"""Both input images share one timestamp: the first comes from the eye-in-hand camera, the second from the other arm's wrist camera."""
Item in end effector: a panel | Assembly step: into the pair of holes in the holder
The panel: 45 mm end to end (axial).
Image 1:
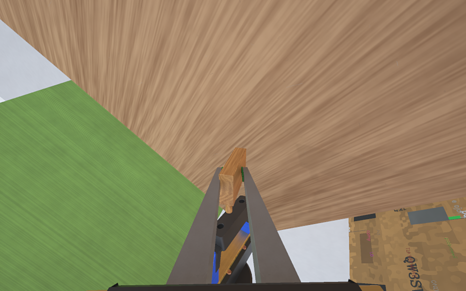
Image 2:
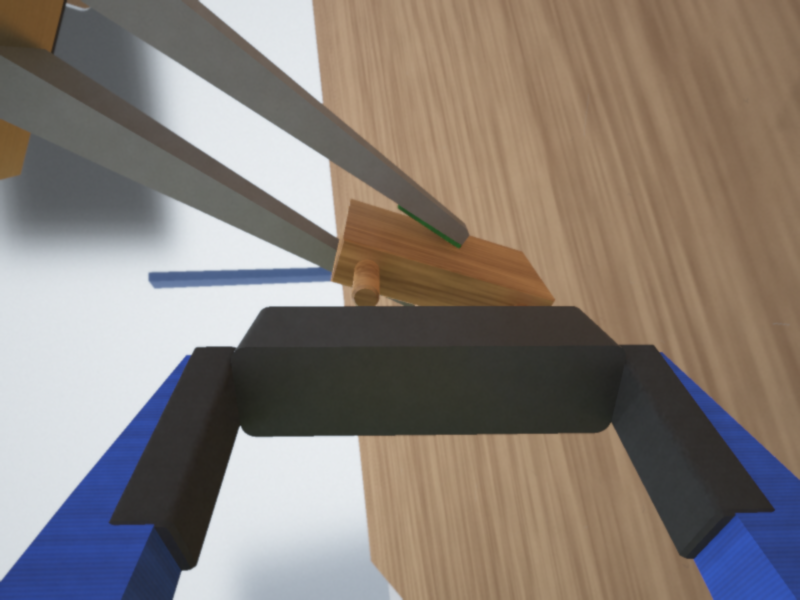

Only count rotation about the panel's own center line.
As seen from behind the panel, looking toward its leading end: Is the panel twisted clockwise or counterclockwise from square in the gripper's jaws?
Clockwise
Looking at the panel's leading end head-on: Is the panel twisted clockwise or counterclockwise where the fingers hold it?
Counterclockwise
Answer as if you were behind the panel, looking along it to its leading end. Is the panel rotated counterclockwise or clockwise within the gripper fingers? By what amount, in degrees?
Clockwise, 15°
